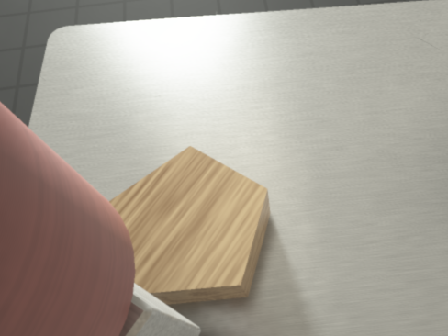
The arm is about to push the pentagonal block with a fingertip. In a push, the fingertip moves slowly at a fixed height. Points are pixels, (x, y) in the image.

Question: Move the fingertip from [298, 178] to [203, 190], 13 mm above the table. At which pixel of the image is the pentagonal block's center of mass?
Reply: [195, 230]

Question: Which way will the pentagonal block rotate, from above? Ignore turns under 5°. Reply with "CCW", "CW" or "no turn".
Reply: CCW
